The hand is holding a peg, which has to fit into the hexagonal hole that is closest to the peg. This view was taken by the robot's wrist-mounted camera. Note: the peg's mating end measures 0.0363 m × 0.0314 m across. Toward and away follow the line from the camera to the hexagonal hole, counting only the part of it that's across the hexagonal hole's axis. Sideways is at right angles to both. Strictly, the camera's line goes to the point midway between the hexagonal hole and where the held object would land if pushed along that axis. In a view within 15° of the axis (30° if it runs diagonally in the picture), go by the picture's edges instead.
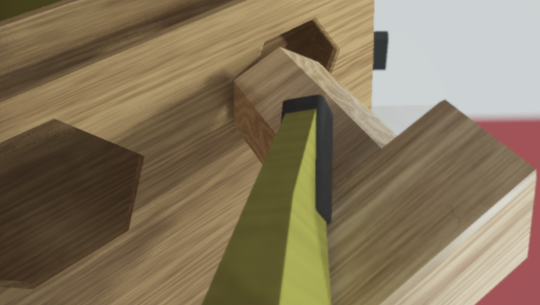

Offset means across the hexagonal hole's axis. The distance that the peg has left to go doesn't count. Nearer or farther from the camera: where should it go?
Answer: farther

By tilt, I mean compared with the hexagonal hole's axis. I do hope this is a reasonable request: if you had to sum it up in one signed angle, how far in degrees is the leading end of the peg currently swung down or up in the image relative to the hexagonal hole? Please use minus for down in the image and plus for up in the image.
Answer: +7°

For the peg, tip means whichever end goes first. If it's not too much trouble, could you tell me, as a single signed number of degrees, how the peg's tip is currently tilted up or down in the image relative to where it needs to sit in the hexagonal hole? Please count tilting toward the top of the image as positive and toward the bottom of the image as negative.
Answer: +7°

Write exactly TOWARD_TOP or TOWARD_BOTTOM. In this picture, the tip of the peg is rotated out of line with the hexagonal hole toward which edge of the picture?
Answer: TOWARD_TOP

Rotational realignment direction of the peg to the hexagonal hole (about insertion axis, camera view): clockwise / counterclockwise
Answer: clockwise

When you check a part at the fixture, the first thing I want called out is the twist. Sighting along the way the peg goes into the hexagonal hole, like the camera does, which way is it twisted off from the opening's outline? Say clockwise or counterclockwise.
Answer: counterclockwise

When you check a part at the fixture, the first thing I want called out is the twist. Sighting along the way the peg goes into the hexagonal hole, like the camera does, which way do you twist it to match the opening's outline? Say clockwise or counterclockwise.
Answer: clockwise

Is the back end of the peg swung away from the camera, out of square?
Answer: No

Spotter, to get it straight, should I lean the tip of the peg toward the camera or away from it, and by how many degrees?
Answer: Toward the camera, 5°

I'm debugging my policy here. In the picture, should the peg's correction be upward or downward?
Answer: Upward

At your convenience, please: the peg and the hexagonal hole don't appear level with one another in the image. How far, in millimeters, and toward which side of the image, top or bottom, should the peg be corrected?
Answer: Toward the top, 9.5 mm
